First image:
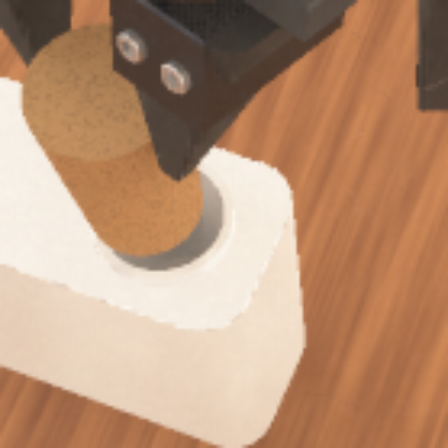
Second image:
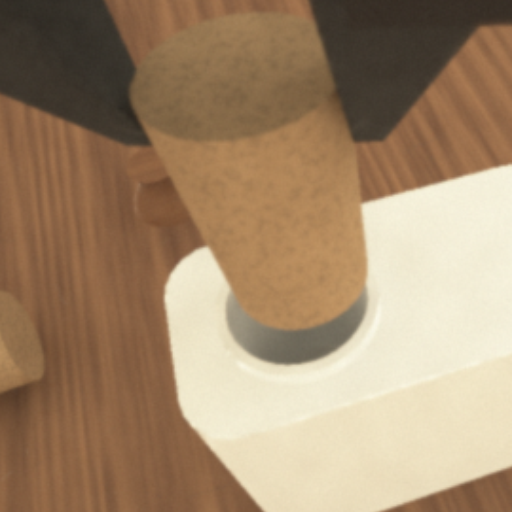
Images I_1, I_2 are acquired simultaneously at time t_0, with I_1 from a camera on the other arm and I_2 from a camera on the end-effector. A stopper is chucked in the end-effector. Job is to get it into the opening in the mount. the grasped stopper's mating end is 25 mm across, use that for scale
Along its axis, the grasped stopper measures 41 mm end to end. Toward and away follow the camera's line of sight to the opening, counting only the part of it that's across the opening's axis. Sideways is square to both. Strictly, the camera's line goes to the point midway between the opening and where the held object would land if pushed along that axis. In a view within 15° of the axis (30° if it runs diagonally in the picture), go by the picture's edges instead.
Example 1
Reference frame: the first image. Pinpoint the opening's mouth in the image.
(162, 215)
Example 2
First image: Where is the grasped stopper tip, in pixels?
(145, 202)
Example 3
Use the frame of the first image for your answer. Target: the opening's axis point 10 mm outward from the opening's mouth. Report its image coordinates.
(154, 189)
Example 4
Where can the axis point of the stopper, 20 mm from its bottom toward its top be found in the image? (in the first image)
(125, 153)
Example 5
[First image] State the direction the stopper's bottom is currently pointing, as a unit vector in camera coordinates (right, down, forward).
[0.03, 0.34, 0.94]
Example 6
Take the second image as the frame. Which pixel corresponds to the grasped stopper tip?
(301, 273)
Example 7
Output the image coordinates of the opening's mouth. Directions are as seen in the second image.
(297, 300)
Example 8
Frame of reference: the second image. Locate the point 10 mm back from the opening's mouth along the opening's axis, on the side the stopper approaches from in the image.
(286, 269)
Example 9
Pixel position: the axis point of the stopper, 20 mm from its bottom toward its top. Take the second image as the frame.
(275, 191)
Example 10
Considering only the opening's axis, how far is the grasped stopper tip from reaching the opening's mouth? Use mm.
6 mm
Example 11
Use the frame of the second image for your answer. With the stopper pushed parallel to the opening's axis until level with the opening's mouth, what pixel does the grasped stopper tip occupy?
(306, 290)
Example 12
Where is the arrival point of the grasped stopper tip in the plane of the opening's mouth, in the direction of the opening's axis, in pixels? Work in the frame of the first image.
(149, 217)
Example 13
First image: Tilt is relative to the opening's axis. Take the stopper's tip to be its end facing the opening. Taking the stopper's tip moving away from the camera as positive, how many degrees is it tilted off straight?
3°
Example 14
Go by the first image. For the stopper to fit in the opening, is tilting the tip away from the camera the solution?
No
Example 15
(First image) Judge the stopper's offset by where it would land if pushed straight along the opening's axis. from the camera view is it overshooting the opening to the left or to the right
to the left
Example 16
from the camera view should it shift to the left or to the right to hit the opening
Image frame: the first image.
to the right
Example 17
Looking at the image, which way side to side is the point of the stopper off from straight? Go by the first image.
Right
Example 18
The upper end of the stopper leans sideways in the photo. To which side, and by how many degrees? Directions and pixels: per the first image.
Left, 3°
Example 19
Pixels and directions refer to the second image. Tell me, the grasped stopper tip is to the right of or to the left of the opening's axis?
Right
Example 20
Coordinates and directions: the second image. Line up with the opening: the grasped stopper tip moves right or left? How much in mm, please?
2 mm left
